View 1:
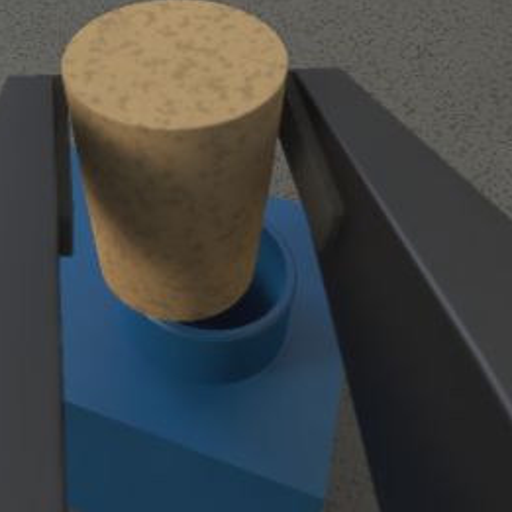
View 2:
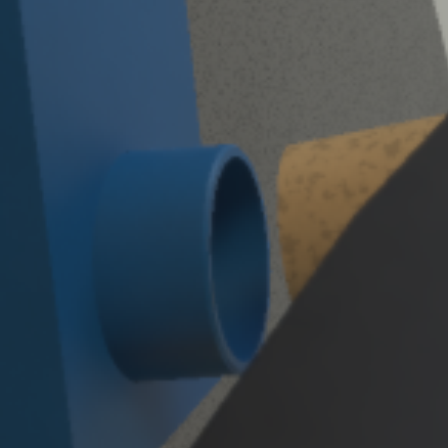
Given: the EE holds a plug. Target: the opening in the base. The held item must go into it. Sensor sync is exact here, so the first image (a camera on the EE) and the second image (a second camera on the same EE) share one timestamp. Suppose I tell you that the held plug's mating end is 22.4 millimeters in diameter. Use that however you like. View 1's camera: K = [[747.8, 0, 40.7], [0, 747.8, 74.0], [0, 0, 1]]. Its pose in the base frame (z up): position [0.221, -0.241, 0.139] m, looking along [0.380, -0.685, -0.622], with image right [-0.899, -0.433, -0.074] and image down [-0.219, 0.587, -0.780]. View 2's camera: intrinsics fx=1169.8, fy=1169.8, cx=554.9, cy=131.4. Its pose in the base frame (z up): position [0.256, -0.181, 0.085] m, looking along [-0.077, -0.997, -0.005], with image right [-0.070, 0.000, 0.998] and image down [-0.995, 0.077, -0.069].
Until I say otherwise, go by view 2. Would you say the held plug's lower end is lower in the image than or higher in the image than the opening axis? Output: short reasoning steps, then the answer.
Leading end at [302, 240], opening at [242, 258]
Gap along the axis ≈ 8.5 mm
Pushed straight in, it lands at [221, 246]
Its miss has a component of 13.0 px toward the top of the picture
Scale that way ≈ 9.35 px/mm
Offset = 13.0 / 9.35 = 1.4 mm
Final answer: higher
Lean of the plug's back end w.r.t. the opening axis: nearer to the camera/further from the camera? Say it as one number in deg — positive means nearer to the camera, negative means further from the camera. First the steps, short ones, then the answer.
Leading end at [302, 240]
10 mm back along its center line: [398, 228]
If it were straight, that would be at [398, 234]
The difference has a component of 0.1 px further from the camera
At about 1.39 px/mm, that's 0.1 / 1.39 = 0.1 mm
Its back end leans asin(0.1 / 10) = 1° that way, so its leading end points nearer to the camera
Final answer: -1
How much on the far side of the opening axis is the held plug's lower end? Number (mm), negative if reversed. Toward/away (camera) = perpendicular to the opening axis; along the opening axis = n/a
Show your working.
View 2: leading end at [302, 240], opening at [242, 258]
View 1: leading end at [175, 256], opening at [206, 261]
Let g be the gap along the axis, d the offset away from view 2's camera, and s the offset downward in view 2
s ≈ -1.4 mm
In view 2 it looks 6.2 mm out along the axis: 0.96 g + 0.27 d = 6.2
In view 1 it looks 0.1 mm out along the axis: 0.61 g + 0.74 d - 0.28 s = 0.1
Solving: g = 8.6 mm, d = -7.4 mm
Final answer: -7.4
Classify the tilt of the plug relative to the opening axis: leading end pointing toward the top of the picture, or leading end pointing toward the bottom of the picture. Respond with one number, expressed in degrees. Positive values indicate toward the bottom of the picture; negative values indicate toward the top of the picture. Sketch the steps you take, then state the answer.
Leading end at [302, 240]
10 mm back along its center line: [398, 228]
If it were straight, that would be at [398, 234]
The difference has a component of 5.8 px toward the top of the picture
At about 9.62 px/mm, that's 5.8 / 9.62 = 0.6 mm
Its back end leans asin(0.6 / 10) = 3° that way, so its leading end points toward the bottom of the picture
Final answer: 3
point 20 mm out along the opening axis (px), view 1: [215, 164]
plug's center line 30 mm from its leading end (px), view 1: [172, 75]
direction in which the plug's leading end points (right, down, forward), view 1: [0.12, 0.80, 0.59]
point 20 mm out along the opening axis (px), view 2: [422, 245]
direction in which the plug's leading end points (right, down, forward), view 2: [-0.99, 0.13, -0.01]
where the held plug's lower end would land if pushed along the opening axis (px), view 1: [173, 294]
